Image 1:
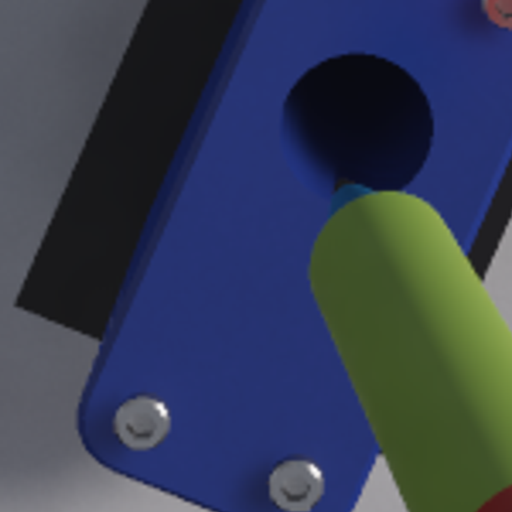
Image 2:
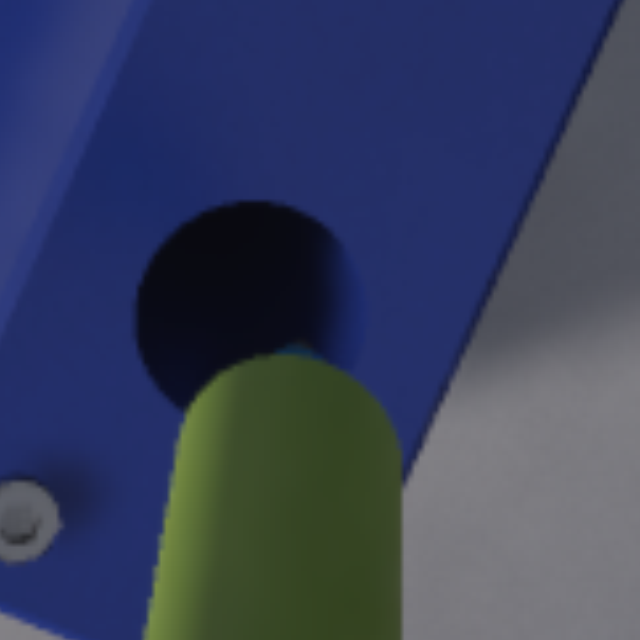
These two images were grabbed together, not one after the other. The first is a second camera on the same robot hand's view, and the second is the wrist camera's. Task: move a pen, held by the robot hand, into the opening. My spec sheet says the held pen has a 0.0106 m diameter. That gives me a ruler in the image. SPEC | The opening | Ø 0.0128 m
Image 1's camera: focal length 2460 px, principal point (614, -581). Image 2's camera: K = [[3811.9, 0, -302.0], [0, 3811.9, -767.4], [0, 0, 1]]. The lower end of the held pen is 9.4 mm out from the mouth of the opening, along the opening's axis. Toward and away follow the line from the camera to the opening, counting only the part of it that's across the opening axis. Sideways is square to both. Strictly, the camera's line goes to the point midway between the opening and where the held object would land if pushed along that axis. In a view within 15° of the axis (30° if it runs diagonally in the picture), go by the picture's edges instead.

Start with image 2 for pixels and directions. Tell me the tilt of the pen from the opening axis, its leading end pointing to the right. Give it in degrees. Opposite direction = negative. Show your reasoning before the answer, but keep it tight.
Leading end at (299, 350)
30 mm back along its center line: (279, 575)
If it were straight, that would be at (442, 581)
The difference has a component of 136.5 px to the left
At about 22.74 px/mm, that's 136.5 / 22.74 = 6.0 mm
Its tail end leans asin(6.0 / 30) = 12° that way, so its leading end points to the right
So: 12

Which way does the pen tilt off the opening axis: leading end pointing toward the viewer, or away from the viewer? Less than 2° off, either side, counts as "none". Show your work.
Leading end at (299, 350)
30 mm back along its center line: (279, 575)
If it were straight, that would be at (442, 581)
The difference has a component of 81.5 px toward the viewer
At about 22.09 px/mm, that's 81.5 / 22.09 = 3.7 mm
Its tail end leans asin(3.7 / 30) = 7° that way, so its leading end points away from the viewer
So: Away

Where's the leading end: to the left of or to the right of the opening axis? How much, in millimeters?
1.3 mm right

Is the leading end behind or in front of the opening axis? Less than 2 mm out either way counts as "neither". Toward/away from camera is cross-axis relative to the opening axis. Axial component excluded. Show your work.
Image 2: leading end at (299, 350), opening at (250, 316)
Image 1: leading end at (341, 185), opening at (356, 129)
Let g be the gap along the axis, d the offset away from image 2's camera, and s the offset to the right in image 2
s ≈ 1.3 mm
In image 2 it looks 2.7 mm out along the axis: 0.37 g + 0.93 d - 0.01 s = 2.7
In image 1 it looks 4.4 mm out along the axis: 0.32 g - 0.72 d + 0.61 s = 4.4
Solving: g = 9.4 mm, d = -0.8 mm
So: neither
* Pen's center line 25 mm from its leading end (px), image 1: (405, 309)
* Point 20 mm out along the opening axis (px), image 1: (342, 218)
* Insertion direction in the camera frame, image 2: [-0.05, -0.05, 1.00]
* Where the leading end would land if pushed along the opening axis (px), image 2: (263, 291)
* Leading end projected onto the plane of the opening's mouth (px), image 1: (348, 145)
